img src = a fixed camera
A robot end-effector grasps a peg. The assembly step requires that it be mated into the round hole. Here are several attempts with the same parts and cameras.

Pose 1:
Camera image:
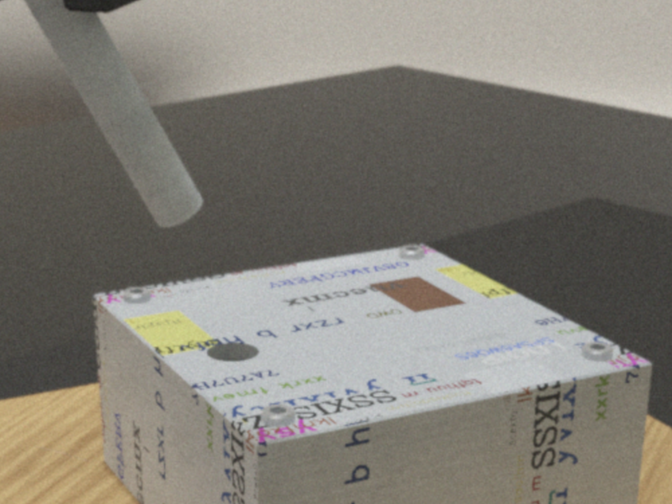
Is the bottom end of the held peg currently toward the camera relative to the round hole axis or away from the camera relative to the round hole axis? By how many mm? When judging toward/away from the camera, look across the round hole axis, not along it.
Toward, 19 mm

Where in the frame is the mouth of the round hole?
(232, 352)

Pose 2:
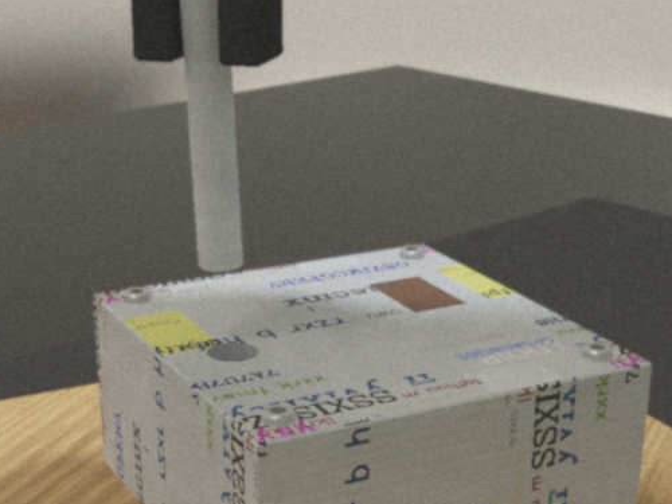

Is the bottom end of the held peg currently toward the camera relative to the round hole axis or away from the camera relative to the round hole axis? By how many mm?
Away, 6 mm

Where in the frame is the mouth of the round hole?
(232, 352)

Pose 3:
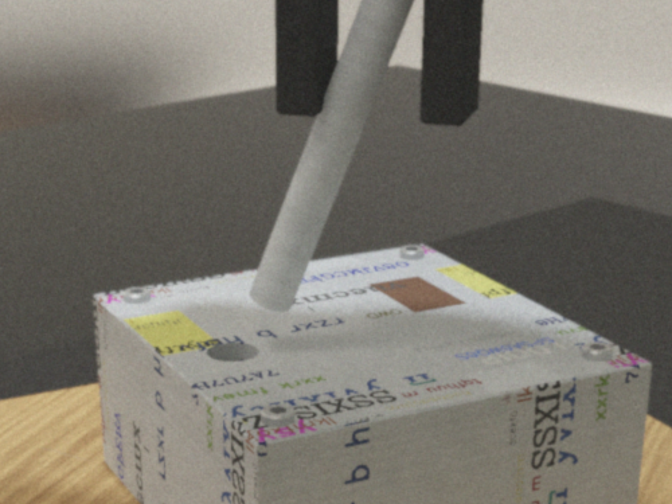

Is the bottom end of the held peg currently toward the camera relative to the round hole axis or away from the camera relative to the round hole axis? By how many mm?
Away, 1 mm

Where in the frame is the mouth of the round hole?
(232, 352)

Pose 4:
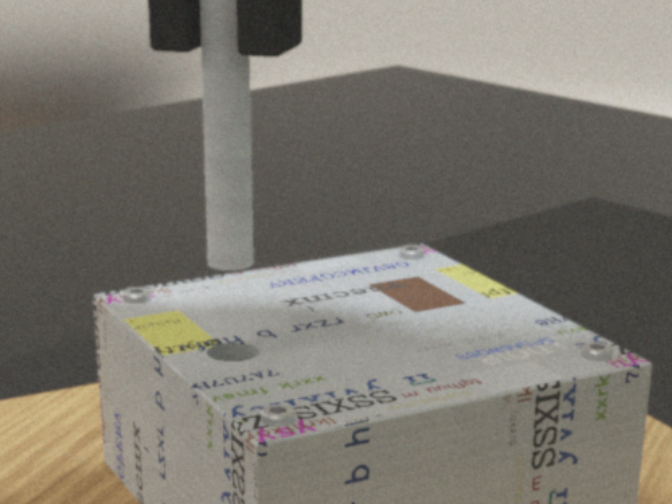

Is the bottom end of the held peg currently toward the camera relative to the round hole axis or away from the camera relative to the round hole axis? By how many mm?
0 mm

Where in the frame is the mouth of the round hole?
(232, 352)

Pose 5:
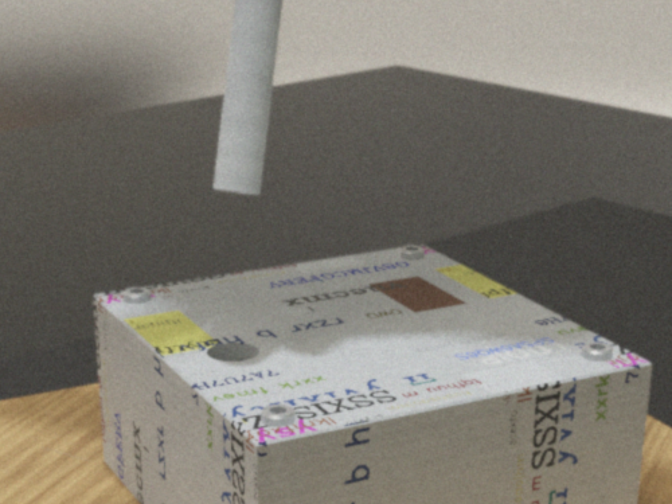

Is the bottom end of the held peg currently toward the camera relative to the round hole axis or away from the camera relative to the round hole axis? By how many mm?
Toward, 1 mm

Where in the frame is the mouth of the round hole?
(232, 352)

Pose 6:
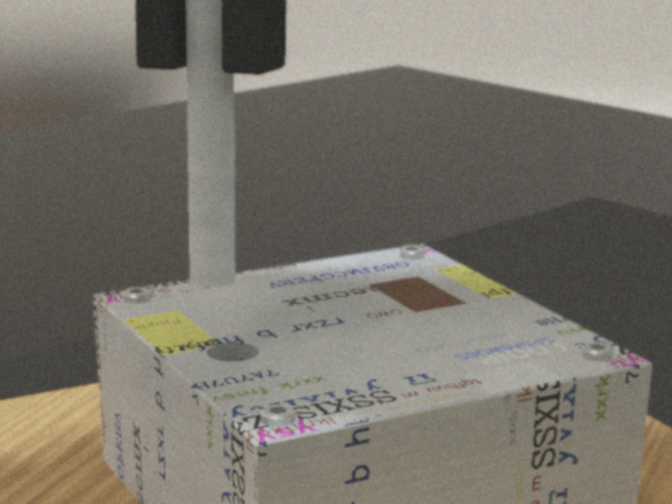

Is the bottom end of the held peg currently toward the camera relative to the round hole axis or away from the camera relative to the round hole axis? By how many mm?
Away, 2 mm

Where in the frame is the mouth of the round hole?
(232, 352)

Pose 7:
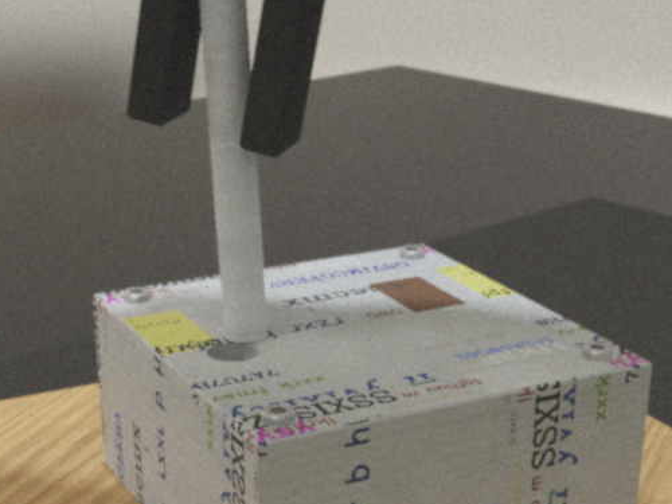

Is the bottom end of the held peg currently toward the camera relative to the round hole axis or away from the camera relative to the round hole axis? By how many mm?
Away, 6 mm

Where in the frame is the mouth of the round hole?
(232, 352)

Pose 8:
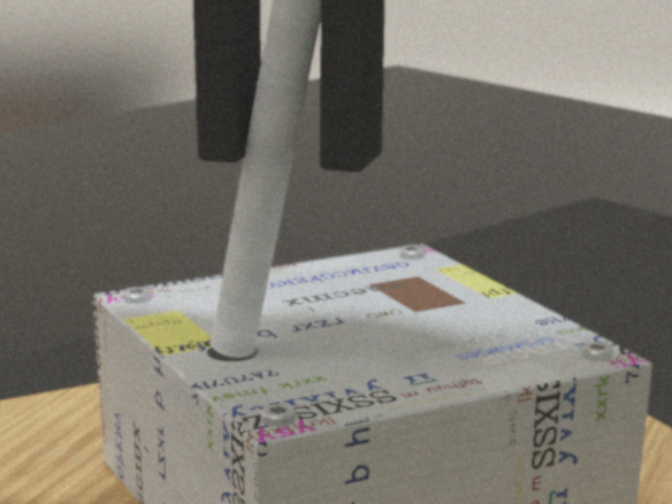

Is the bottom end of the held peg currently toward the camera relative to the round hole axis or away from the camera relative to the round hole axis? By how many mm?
0 mm

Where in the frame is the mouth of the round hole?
(232, 352)
